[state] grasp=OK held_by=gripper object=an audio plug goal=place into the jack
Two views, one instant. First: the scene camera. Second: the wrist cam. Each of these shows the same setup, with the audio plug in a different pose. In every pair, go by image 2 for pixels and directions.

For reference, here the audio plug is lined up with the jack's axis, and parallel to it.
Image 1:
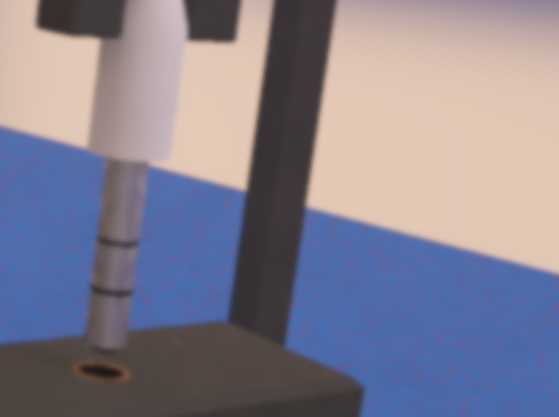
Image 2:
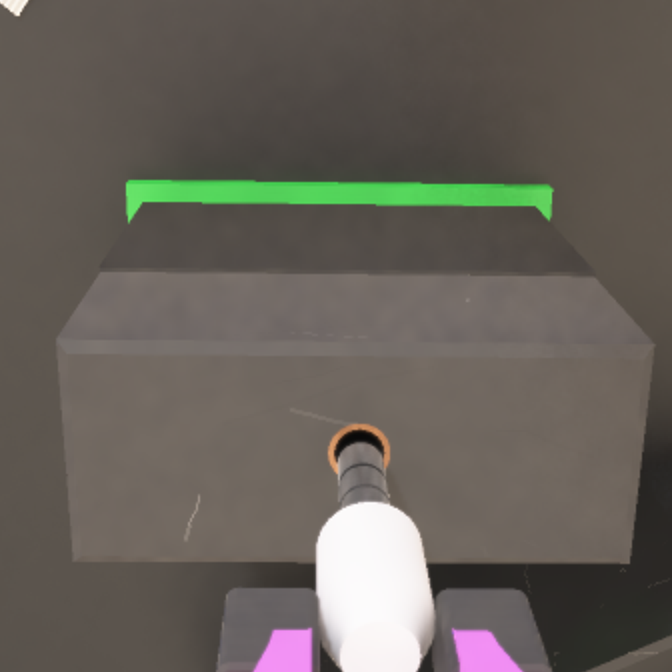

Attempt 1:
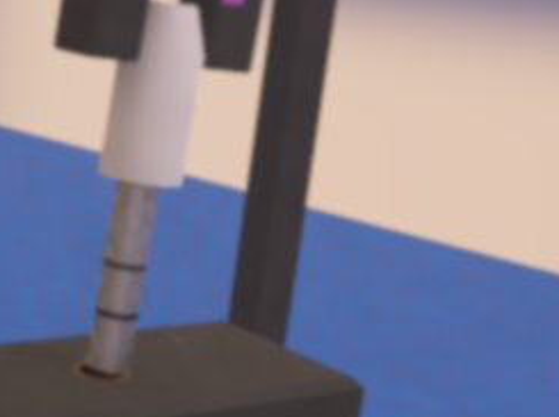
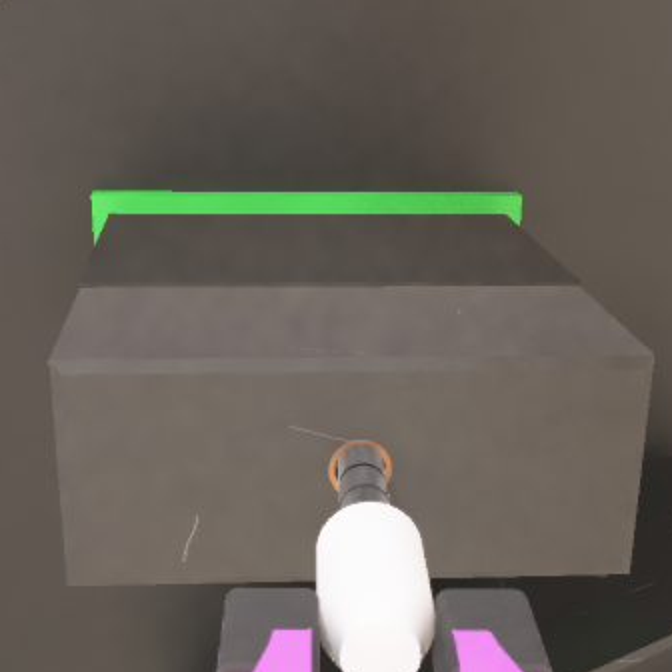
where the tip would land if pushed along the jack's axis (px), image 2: x=360, y=461
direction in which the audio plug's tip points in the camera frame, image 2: [-0.03, -0.42, 0.91]
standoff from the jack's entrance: 0.3 mm
